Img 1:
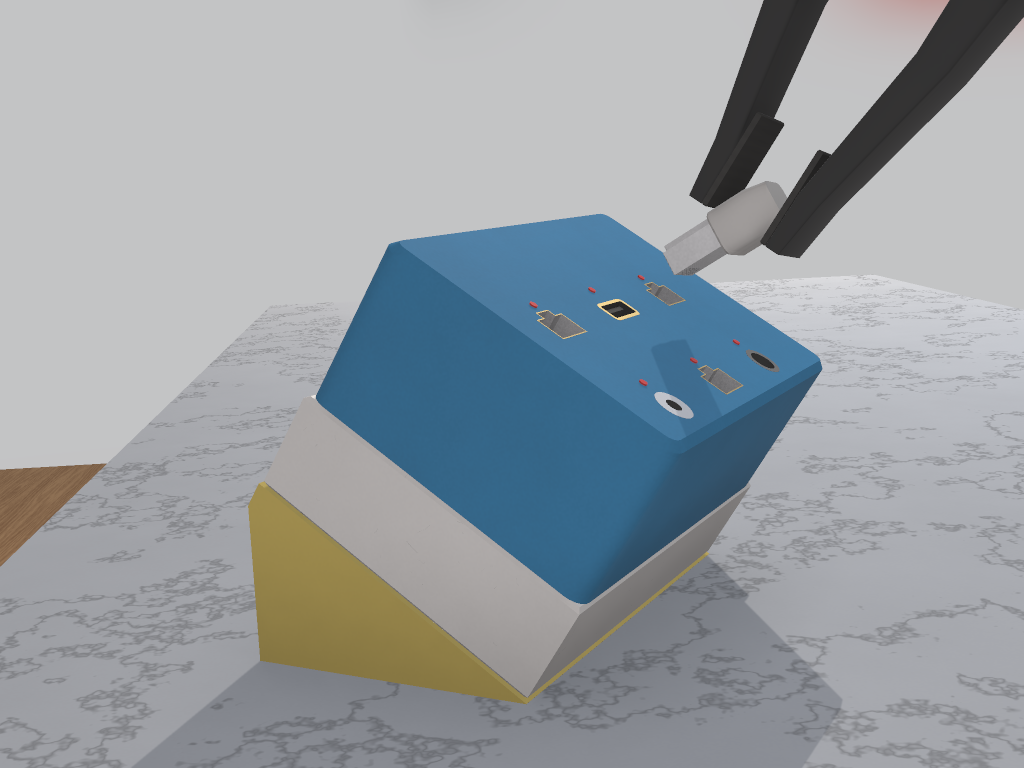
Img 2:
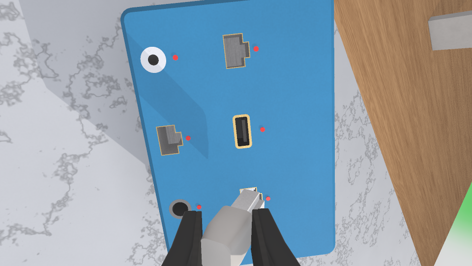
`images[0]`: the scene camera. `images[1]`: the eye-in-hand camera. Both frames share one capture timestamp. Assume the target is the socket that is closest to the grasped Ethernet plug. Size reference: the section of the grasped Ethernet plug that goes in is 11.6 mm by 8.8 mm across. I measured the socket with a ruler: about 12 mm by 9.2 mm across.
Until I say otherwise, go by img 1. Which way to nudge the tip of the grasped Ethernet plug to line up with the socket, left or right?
right
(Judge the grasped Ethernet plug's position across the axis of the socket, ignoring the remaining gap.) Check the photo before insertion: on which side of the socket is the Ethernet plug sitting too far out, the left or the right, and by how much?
The left, 1.6 mm
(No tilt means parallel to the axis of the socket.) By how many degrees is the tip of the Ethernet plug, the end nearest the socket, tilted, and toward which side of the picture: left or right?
26° to the left
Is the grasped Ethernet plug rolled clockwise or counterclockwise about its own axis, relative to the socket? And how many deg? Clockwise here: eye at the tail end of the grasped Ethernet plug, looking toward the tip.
clockwise, 6 deg
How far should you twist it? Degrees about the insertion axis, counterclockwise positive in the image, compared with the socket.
+6
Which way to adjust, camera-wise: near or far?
Far.
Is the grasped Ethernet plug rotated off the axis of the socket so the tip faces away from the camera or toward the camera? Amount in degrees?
away, 7 deg
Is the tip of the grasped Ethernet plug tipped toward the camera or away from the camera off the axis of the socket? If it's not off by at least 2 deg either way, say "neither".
away
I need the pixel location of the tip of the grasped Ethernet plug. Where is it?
(677, 264)
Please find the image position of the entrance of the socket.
(666, 295)
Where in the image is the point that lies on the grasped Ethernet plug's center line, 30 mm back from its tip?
(773, 204)
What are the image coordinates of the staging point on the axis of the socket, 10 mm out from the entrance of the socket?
(684, 263)
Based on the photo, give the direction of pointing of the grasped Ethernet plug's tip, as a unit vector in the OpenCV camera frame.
[-0.75, 0.46, 0.47]
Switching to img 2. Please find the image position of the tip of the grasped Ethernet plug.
(251, 202)
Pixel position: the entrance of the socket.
(249, 200)
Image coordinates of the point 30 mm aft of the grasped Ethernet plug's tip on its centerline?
(218, 252)
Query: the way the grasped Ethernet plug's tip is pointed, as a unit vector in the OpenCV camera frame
[0.40, -0.30, 0.87]
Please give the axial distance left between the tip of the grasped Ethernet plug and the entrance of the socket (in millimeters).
10.0 mm
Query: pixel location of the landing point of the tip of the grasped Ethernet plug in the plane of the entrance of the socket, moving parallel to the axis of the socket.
(249, 191)
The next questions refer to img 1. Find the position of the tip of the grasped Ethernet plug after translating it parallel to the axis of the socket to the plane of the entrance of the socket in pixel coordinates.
(658, 296)
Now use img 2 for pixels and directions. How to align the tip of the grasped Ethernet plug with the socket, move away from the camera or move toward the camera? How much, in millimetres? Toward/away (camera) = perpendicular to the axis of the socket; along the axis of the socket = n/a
away, 4.7 mm
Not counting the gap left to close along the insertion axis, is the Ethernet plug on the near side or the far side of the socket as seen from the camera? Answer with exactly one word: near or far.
near
